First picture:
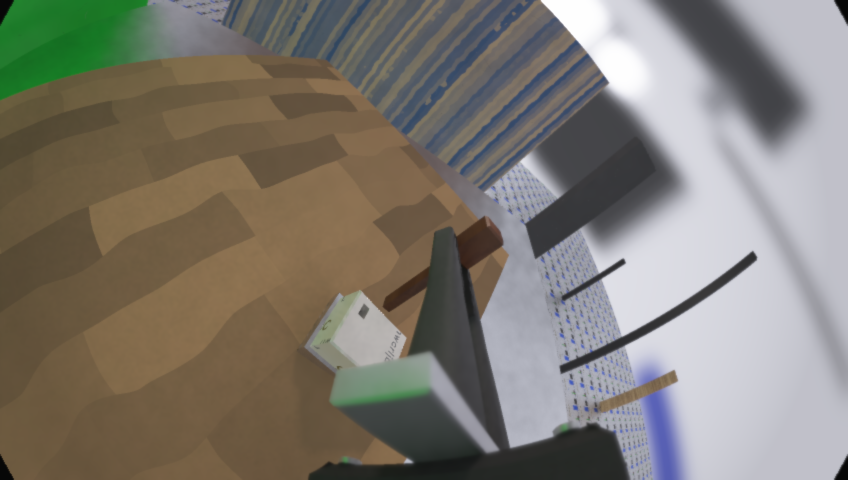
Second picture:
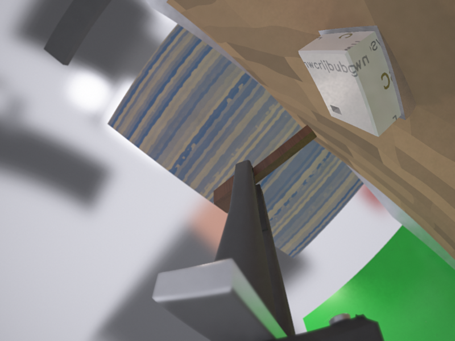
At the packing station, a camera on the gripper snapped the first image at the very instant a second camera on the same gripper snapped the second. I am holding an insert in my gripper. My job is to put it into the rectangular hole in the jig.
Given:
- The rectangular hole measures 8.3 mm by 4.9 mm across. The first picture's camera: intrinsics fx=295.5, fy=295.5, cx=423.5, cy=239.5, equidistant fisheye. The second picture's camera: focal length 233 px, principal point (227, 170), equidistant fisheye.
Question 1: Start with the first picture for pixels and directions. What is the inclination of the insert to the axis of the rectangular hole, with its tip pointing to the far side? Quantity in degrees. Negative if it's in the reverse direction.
-5
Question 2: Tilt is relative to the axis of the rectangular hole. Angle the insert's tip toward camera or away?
away
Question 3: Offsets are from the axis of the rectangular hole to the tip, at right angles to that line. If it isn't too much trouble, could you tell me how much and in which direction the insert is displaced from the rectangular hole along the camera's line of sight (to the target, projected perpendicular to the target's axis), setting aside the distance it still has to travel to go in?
1 mm toward the camera
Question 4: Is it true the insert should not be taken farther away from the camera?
No
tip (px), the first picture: (386, 304)
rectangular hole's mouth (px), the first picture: (363, 311)
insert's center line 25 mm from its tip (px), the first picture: (422, 280)
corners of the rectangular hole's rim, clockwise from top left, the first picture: (363, 303), (369, 308), (363, 319), (358, 313)
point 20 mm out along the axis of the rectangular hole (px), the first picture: (389, 302)
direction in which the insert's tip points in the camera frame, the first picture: [-0.73, 0.56, 0.38]
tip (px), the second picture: (312, 130)
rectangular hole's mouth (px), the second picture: (335, 109)
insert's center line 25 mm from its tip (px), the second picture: (275, 159)
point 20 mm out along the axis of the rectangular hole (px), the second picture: (309, 131)
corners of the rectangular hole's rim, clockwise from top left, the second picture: (329, 104), (338, 107), (342, 115), (333, 111)
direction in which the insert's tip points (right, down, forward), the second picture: [0.73, -0.60, -0.33]
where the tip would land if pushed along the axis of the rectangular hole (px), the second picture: (337, 110)
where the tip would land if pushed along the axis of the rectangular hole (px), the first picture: (363, 312)
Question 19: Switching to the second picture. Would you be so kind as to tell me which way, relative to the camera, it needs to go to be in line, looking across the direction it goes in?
Away from the camera
